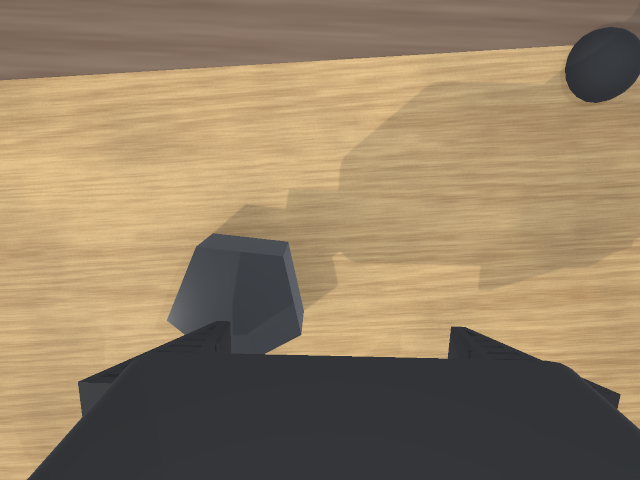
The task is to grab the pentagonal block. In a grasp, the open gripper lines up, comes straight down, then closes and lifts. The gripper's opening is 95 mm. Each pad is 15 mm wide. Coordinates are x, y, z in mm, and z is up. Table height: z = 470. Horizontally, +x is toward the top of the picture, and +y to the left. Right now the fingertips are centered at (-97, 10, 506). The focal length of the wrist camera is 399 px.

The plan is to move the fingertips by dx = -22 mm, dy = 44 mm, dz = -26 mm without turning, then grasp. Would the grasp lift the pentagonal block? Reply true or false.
false
